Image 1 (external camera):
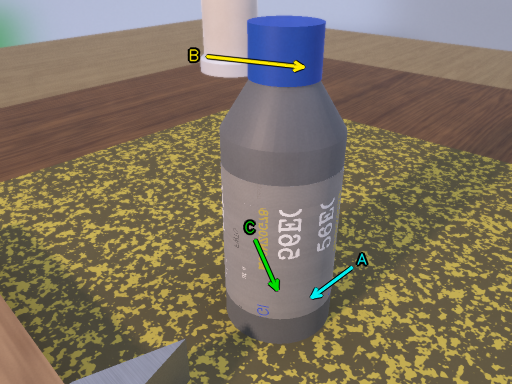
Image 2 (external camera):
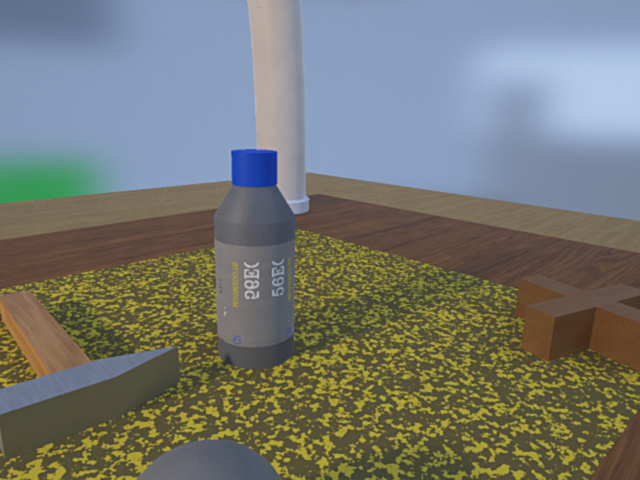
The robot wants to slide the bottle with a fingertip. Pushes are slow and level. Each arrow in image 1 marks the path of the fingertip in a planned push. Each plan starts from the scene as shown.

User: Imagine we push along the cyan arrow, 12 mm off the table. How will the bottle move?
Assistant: It slides along, and stays upright.

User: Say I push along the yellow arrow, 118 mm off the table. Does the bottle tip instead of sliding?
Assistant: Yes
